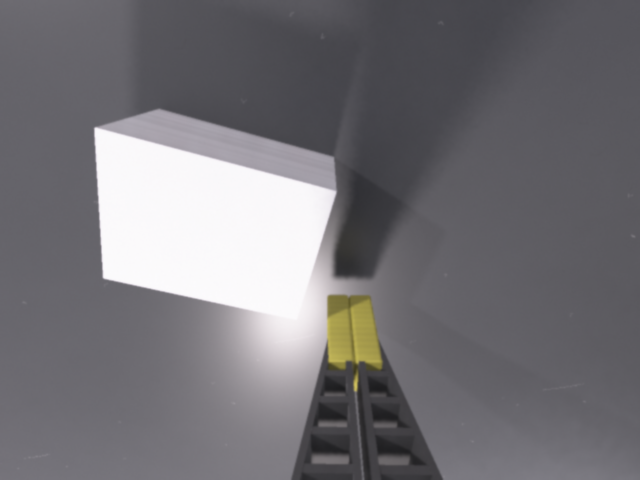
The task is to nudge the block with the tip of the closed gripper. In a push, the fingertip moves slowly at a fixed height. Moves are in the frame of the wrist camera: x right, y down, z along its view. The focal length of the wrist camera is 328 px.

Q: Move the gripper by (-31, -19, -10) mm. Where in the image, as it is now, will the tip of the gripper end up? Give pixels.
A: (273, 265)

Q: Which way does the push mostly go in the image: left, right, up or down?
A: left

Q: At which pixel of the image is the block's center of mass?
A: (227, 213)

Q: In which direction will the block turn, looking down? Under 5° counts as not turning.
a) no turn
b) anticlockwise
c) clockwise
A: c
